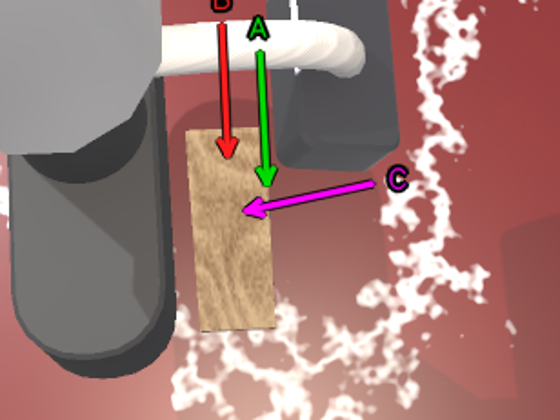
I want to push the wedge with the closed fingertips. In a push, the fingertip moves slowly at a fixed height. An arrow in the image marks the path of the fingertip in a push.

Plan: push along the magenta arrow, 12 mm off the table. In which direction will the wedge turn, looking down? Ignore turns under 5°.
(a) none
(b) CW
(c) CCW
a

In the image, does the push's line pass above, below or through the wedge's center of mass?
Through it

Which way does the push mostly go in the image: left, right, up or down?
left

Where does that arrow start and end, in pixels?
From [371, 183] to [247, 210]
